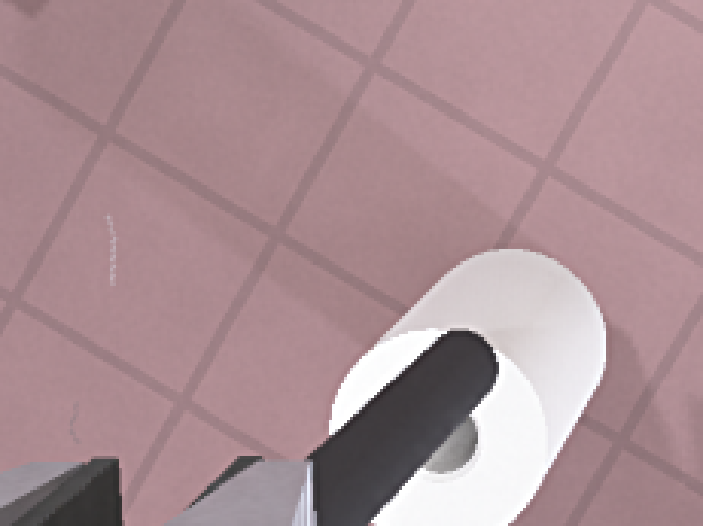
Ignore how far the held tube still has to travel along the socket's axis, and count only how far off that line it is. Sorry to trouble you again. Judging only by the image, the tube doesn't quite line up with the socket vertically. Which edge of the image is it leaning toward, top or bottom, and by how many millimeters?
Top, 9 mm
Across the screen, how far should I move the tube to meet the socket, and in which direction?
4 mm to the left
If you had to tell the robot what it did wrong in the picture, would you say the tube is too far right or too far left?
I'd say it's too far right.
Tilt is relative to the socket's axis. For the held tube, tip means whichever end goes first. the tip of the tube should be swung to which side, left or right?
left
